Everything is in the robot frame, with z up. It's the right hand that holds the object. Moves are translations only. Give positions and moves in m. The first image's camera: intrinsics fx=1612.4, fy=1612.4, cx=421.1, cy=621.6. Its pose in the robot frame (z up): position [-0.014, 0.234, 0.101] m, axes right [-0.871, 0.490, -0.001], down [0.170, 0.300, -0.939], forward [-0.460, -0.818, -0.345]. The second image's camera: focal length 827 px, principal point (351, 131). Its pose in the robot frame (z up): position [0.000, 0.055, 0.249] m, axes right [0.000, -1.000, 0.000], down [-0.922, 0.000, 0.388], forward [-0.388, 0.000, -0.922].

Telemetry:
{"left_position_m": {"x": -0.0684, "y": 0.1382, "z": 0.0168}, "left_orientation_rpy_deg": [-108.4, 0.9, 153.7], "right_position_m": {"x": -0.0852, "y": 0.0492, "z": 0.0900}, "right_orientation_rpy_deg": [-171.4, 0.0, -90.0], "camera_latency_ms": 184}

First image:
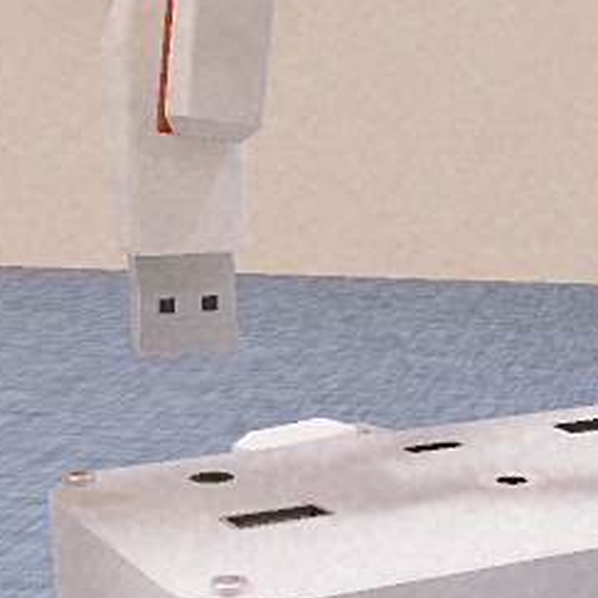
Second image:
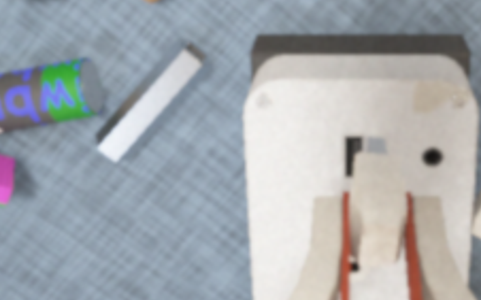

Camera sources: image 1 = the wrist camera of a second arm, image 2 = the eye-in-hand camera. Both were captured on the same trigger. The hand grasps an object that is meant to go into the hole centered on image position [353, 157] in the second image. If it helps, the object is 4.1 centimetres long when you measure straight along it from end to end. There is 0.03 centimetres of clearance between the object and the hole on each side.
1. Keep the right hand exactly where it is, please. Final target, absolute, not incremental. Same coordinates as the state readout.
{"x": -0.0852, "y": 0.0492, "z": 0.0900}
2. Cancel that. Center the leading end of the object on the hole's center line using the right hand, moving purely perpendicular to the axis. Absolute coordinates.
{"x": -0.0944, "y": 0.0541, "z": 0.0900}
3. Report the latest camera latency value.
184 ms
